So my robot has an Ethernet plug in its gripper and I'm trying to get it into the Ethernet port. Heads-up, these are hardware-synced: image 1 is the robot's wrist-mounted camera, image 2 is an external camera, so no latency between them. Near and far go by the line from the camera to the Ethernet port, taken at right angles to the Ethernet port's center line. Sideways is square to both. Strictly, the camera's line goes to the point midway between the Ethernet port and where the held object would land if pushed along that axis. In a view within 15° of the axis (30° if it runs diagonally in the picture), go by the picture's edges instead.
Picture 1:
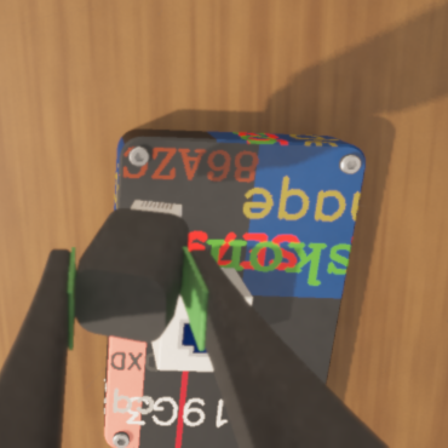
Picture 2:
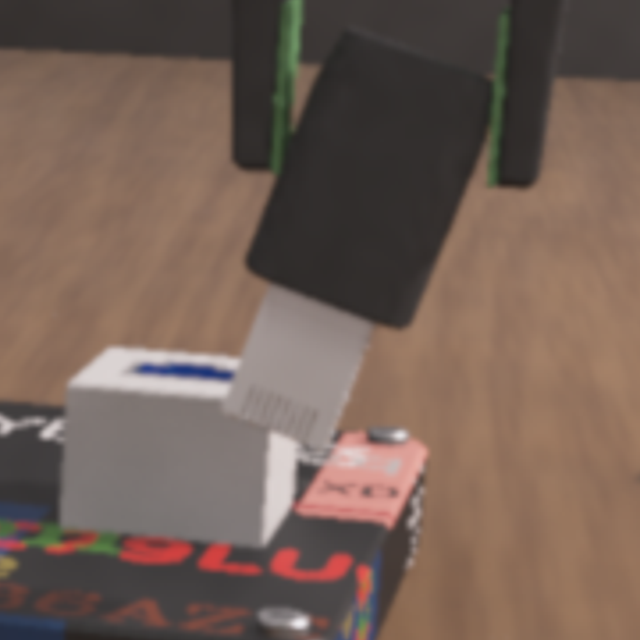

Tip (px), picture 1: (158, 214)
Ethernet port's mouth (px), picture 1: (204, 335)
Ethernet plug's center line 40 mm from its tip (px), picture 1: (120, 301)
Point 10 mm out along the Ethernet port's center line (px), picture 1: (213, 358)
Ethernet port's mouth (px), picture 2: (186, 372)
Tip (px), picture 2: (274, 427)
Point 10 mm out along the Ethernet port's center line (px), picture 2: (191, 289)
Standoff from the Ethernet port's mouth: 2 mm
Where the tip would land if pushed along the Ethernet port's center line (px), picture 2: (273, 445)
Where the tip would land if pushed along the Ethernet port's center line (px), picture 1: (157, 211)
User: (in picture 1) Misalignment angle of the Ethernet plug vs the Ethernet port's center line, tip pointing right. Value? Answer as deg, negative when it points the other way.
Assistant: 17.0
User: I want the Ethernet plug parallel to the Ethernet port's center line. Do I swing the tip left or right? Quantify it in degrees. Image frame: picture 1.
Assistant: Left, 17.0°
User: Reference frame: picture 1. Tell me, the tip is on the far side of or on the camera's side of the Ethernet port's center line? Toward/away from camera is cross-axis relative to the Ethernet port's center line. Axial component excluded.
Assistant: Camera's side
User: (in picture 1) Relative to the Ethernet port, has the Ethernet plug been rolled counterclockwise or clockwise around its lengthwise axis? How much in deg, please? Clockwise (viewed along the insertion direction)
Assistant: Counterclockwise, 2.1°
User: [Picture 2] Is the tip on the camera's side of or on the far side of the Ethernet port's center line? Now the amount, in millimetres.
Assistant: Camera's side, 37 mm
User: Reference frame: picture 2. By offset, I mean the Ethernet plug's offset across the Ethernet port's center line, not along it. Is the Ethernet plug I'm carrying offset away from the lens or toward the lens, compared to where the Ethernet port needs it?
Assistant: It's offset toward the lens.
